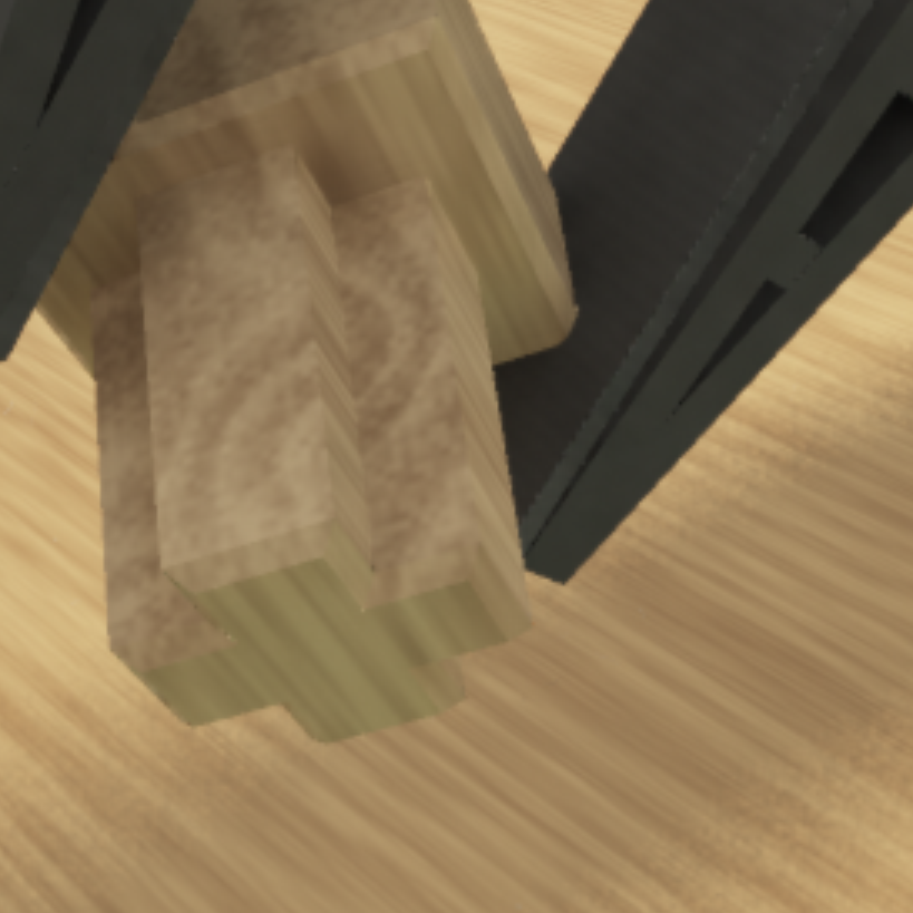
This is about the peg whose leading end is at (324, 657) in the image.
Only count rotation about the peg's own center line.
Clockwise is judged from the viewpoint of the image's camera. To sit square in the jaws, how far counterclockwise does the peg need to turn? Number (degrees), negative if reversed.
29
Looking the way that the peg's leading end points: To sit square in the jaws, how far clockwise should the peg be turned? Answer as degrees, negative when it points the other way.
29
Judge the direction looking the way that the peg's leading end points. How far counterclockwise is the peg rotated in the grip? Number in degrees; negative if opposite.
29
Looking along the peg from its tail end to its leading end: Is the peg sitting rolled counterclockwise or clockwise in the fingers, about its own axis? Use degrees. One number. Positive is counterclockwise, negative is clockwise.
29
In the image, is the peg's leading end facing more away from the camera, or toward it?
toward
